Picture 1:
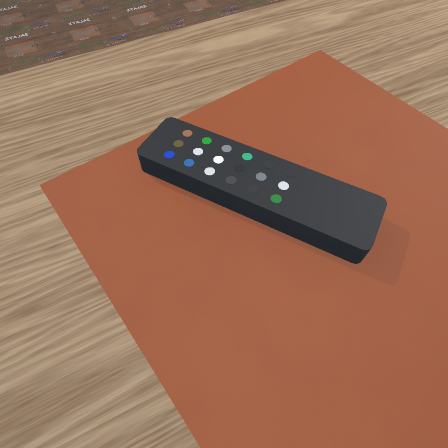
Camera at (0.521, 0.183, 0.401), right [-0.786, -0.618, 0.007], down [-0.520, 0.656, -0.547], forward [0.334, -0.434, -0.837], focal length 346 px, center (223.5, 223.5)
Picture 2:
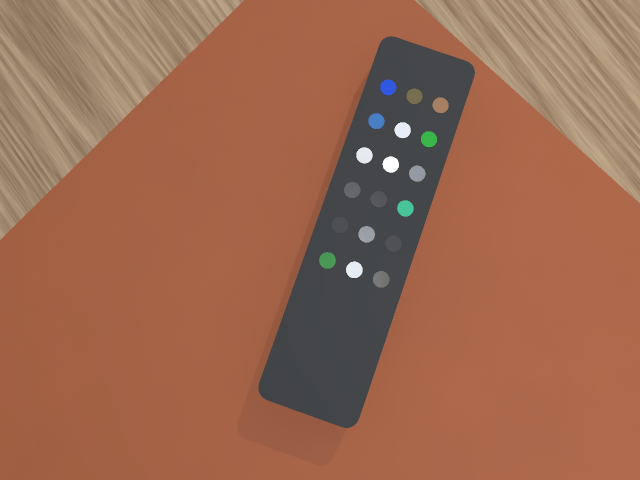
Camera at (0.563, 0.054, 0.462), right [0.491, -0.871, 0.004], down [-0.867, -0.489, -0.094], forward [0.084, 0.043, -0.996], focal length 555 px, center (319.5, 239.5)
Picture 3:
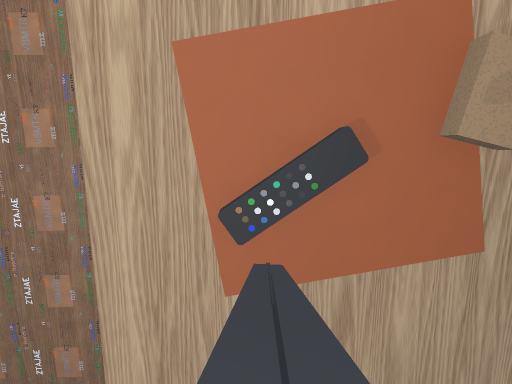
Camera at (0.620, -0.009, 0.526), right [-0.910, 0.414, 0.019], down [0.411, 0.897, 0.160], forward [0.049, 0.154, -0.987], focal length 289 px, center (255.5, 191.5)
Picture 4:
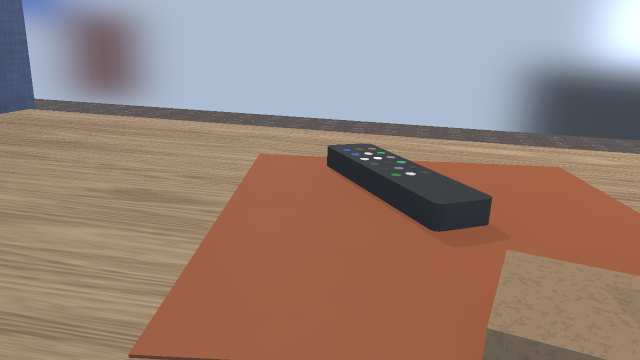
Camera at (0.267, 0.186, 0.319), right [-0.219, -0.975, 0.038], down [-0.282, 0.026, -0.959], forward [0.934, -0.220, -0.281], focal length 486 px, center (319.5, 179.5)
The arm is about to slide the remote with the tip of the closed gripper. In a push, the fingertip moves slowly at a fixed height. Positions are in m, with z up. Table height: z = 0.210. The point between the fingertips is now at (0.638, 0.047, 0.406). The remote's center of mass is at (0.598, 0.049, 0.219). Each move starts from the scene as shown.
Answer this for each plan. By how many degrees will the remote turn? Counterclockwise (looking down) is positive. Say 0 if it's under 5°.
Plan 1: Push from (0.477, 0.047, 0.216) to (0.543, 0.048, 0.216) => 0
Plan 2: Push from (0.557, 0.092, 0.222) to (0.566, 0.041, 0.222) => 20
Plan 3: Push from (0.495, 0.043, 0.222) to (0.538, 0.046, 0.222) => 0
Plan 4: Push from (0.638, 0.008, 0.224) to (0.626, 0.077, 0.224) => 33
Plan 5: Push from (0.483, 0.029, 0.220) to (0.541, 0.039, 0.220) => 0
